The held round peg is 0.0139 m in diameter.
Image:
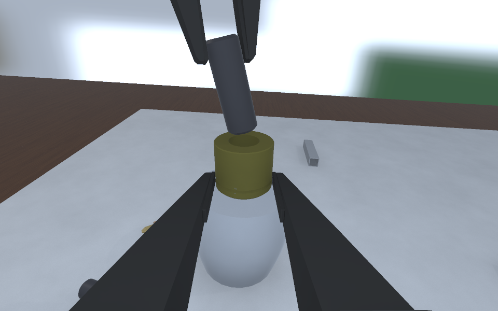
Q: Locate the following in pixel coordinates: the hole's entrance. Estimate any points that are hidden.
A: (244, 140)
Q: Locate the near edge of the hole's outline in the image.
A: (244, 146)
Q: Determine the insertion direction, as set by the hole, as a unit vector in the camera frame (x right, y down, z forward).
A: [-0.01, 0.90, 0.43]
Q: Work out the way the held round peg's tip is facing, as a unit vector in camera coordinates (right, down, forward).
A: [0.21, 0.88, 0.43]
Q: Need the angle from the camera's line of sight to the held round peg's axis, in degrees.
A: 70.5 degrees
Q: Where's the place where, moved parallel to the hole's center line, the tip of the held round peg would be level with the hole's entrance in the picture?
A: (243, 138)
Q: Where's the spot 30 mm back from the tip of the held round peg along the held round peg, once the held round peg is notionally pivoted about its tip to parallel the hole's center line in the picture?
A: (243, 60)
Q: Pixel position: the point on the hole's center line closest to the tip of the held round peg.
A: (244, 131)
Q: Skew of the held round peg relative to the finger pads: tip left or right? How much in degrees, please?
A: right, 11.9 degrees
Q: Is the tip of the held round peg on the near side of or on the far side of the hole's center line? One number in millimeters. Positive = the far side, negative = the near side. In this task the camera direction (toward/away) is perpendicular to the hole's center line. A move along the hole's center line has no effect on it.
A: 2.2
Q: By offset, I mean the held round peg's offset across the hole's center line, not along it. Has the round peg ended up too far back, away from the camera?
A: Yes
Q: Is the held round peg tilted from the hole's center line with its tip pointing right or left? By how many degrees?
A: right, 13.1 degrees
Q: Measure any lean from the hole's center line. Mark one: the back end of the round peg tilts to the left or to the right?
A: left
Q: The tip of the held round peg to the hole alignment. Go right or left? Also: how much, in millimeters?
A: right, 0.5 mm
